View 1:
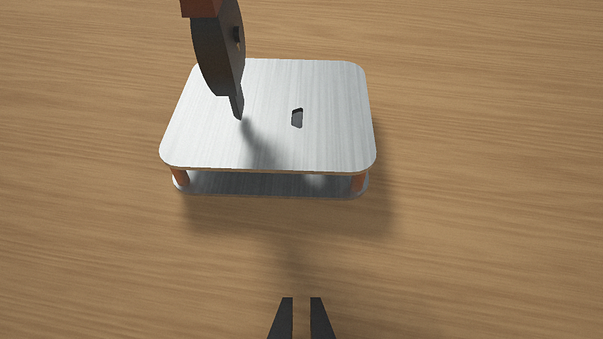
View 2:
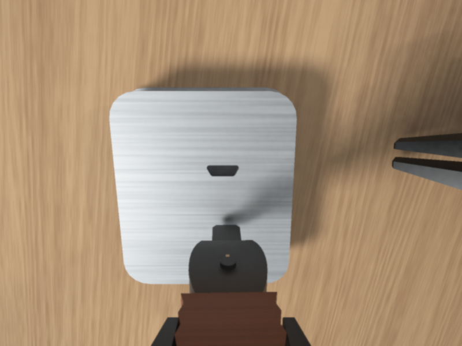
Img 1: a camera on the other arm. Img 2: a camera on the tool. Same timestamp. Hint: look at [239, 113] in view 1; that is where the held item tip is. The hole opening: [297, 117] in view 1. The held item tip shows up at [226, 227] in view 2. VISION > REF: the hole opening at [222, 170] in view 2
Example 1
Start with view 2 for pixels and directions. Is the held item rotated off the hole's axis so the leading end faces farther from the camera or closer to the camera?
Closer
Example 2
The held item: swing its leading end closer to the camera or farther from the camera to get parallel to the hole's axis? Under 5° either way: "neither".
neither
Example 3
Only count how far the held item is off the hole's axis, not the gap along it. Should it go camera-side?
Yes.
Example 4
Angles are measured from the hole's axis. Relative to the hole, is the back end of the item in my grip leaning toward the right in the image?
Yes
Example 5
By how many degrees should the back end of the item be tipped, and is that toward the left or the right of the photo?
2°, toward the left.
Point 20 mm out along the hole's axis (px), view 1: [296, 74]
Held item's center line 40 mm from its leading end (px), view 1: [214, 12]
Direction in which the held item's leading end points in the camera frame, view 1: [0.03, 0.60, 0.80]
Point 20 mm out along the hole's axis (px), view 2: [221, 189]
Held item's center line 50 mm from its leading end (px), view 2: [229, 318]
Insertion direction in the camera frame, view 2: [0.00, -0.30, 0.95]
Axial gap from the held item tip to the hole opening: 2.4 mm
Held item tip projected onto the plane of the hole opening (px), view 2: [226, 224]
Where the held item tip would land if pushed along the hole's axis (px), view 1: [240, 117]
